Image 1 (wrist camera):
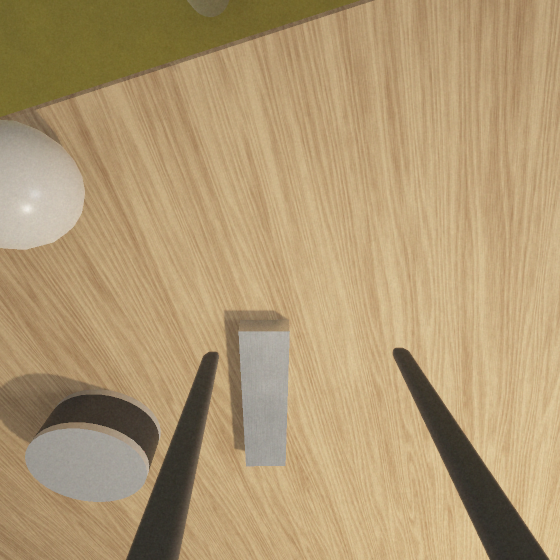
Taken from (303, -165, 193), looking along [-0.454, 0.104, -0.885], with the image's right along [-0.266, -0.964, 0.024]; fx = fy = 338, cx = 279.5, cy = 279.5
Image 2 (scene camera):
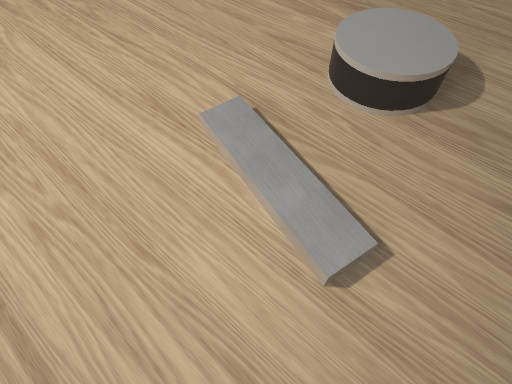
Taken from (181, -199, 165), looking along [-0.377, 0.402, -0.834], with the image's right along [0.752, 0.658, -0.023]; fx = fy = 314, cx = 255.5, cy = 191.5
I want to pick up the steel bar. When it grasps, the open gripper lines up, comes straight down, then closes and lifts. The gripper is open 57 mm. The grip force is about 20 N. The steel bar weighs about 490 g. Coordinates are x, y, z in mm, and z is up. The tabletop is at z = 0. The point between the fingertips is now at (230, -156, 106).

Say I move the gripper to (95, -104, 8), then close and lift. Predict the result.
It's held firmly, and lifts cleanly.

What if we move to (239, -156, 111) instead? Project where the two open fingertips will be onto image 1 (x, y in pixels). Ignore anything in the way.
(205, 344) and (394, 340)

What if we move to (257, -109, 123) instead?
(2, 359) and (221, 354)

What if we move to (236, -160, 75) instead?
(233, 289) and (375, 286)
